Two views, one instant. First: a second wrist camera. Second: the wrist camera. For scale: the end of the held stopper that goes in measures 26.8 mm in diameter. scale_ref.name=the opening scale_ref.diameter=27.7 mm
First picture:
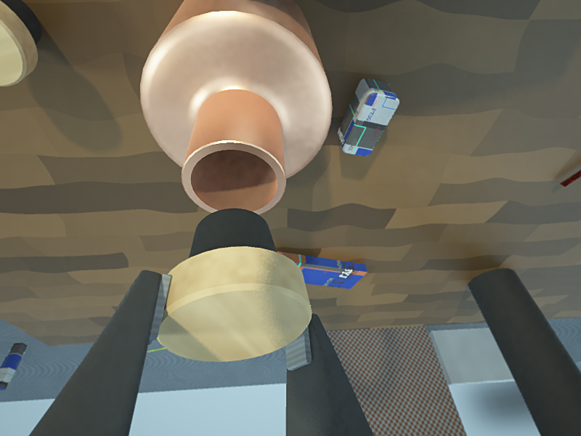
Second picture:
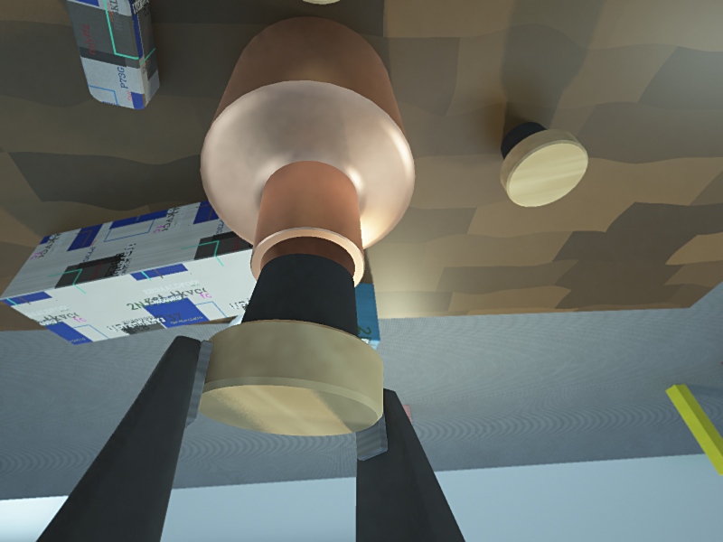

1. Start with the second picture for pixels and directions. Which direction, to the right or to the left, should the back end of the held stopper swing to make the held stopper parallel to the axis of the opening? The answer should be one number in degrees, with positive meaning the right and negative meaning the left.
5
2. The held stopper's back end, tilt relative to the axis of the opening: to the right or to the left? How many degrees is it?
Left, 5°
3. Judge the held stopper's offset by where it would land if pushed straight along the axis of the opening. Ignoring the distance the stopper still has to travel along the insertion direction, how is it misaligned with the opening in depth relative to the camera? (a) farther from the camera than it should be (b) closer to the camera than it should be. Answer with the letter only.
b
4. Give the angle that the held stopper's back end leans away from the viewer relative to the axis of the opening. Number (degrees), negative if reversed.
5
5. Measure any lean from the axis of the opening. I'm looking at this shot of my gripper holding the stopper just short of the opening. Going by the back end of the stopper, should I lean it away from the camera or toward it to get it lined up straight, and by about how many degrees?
Toward the camera, 5°
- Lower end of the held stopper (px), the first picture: (233, 235)
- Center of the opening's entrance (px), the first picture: (235, 185)
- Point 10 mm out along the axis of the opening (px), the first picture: (233, 207)
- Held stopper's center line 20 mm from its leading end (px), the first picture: (235, 289)
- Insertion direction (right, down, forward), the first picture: [-0.07, -0.75, 0.66]
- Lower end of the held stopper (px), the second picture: (307, 282)
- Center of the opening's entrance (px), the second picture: (308, 270)
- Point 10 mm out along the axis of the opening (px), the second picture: (307, 297)
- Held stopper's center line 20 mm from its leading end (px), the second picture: (296, 358)
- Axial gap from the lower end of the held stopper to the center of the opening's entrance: 13 mm
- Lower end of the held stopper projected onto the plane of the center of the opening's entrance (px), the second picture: (309, 246)
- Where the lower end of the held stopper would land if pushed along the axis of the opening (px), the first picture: (235, 206)
